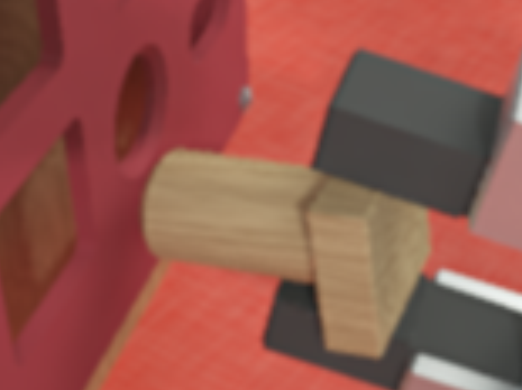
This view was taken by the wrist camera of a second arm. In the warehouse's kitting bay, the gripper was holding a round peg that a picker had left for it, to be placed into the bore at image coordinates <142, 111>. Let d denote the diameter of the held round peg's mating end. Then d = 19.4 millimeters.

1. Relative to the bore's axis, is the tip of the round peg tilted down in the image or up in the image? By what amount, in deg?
Down, 1 degree

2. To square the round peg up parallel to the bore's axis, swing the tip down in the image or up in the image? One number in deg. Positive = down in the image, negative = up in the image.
-1
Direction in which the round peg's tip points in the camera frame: [-0.96, -0.11, 0.27]
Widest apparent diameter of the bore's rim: 114 px
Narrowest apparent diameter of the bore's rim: 41 px

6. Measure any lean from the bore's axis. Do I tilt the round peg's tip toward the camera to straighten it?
Yes.

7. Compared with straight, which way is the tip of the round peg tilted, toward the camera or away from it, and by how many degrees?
Away from the camera, 10°
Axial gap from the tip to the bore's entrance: 5 mm

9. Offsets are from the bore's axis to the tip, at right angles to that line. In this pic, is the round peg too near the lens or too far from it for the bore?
Too far

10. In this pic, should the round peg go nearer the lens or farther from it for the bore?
Nearer
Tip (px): [163, 203]
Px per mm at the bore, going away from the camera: 2.1
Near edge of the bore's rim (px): [121, 105]
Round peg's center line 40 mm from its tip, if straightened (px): [385, 239]
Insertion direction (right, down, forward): [-0.98, -0.15, 0.10]
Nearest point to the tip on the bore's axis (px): [170, 115]
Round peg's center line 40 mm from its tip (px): [377, 233]
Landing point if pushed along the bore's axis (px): [135, 198]
